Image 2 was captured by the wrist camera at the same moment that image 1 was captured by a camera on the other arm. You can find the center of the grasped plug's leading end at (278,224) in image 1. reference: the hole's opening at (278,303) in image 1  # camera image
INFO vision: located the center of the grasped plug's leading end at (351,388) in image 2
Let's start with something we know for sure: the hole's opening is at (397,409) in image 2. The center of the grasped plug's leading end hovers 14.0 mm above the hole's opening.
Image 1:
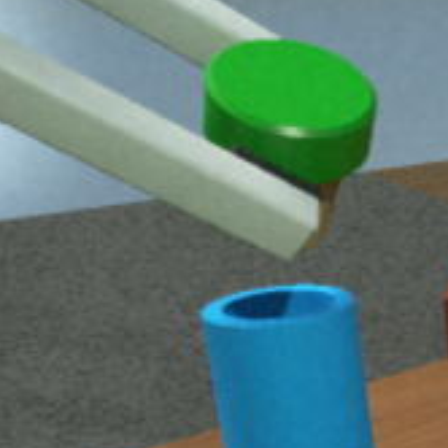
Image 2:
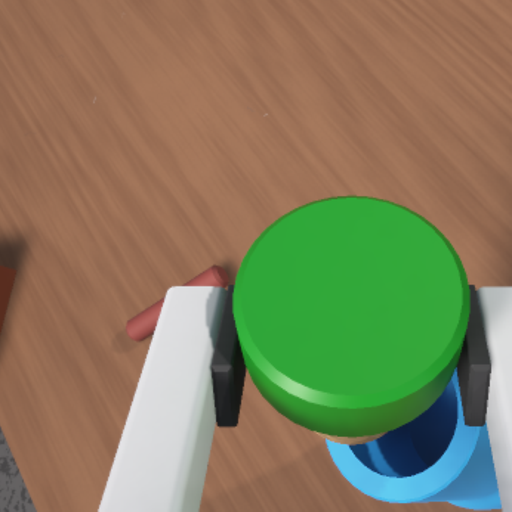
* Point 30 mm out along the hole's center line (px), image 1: (251,133)
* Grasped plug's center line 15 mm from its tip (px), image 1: (285,154)
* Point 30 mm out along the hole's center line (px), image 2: (302,390)
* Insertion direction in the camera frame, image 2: [0.41, 0.33, 0.85]
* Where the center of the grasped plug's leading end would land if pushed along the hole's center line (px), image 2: (391,397)
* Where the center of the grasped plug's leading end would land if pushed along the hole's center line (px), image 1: (290,301)

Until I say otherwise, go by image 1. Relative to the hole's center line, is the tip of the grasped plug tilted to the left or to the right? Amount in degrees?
11° left

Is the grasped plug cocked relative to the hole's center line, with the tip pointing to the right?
No

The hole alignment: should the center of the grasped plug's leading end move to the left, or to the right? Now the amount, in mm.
2.0 mm left

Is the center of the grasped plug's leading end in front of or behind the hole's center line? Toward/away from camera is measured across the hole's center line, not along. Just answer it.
Behind

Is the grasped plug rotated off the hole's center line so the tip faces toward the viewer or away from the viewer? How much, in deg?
28° away

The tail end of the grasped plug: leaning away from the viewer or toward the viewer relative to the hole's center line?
Toward
